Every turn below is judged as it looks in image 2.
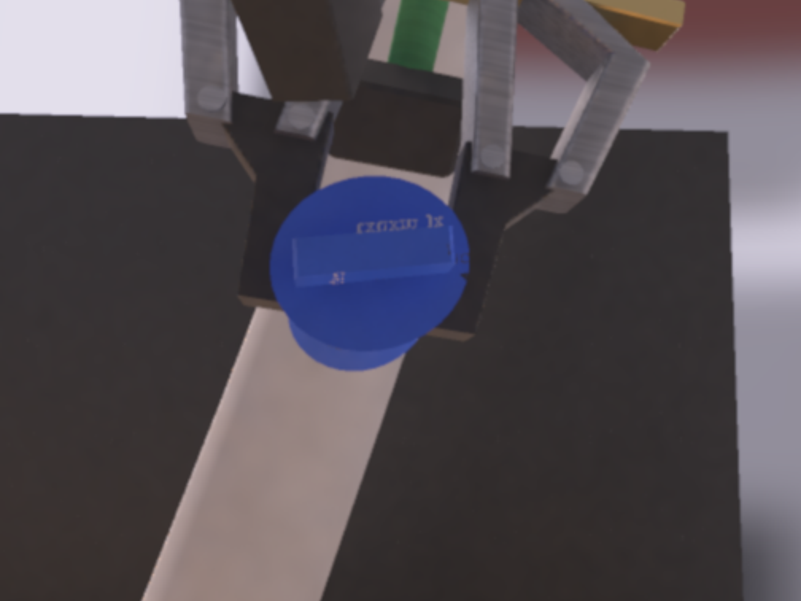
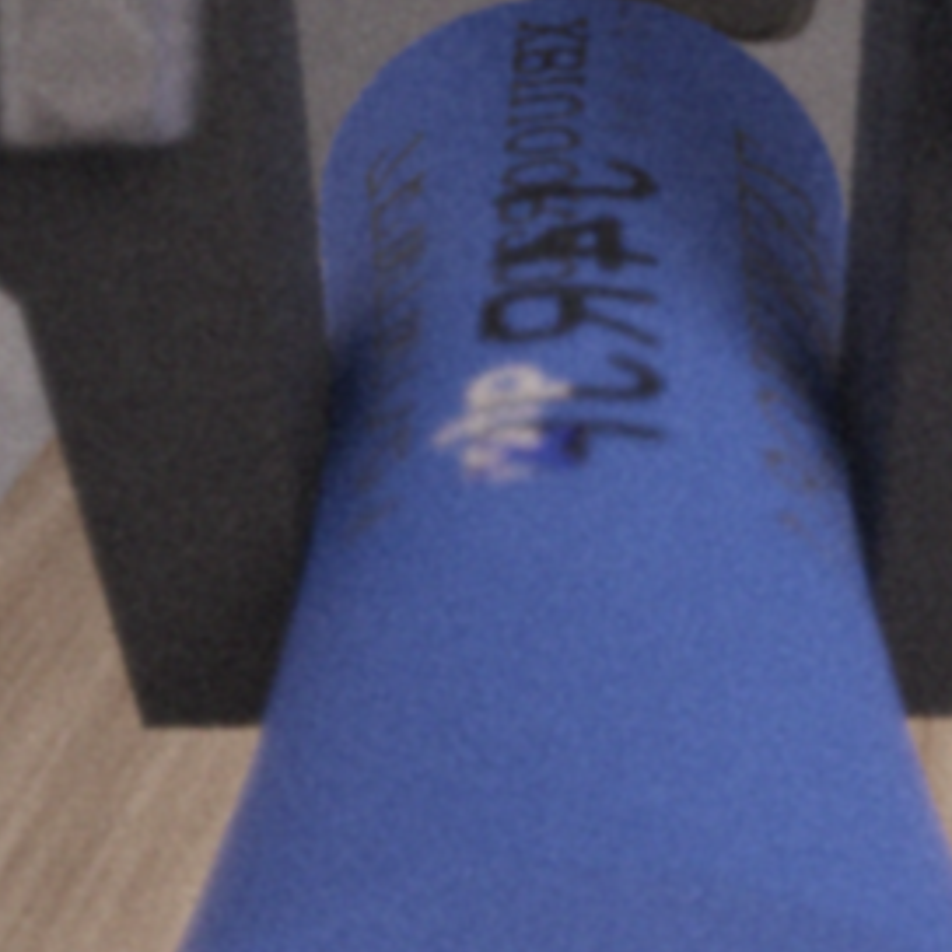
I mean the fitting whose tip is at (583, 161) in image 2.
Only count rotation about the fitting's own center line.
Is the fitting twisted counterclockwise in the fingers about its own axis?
No

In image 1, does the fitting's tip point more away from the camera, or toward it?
Toward
